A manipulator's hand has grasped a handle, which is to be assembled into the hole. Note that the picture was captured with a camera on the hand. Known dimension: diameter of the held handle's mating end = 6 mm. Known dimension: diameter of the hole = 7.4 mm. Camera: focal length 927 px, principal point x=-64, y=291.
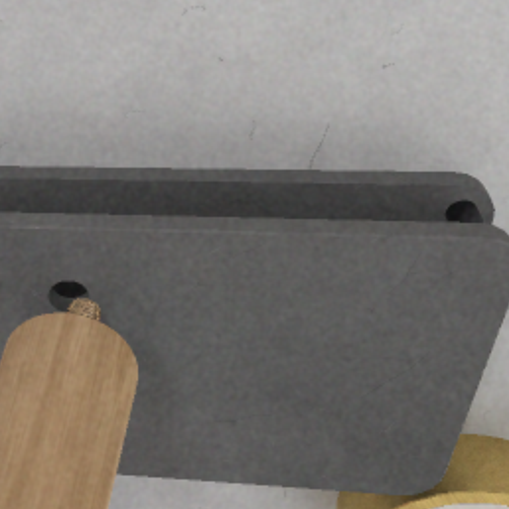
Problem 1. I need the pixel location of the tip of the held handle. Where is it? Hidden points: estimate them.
x=84, y=311
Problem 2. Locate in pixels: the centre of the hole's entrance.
x=69, y=297
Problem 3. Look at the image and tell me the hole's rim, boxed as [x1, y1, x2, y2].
[48, 280, 89, 312]
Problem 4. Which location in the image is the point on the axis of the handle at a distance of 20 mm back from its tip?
x=65, y=383
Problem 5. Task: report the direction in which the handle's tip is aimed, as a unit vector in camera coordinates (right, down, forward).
[0.28, -0.58, 0.77]
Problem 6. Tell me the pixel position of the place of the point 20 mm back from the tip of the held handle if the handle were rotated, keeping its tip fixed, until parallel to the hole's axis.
x=78, y=389
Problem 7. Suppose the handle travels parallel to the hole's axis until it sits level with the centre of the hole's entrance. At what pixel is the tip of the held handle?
x=85, y=304
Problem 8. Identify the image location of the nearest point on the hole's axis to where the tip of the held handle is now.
x=68, y=303
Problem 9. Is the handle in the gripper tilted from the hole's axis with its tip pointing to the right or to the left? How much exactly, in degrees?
7° right
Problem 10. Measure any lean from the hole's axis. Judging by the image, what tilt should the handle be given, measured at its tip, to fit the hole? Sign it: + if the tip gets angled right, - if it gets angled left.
-7°
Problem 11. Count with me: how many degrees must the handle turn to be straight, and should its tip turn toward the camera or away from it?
2 degrees, toward the camera.
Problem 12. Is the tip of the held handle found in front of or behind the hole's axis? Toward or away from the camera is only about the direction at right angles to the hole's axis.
behind
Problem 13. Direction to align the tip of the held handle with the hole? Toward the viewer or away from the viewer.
toward
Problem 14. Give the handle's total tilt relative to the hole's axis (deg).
7
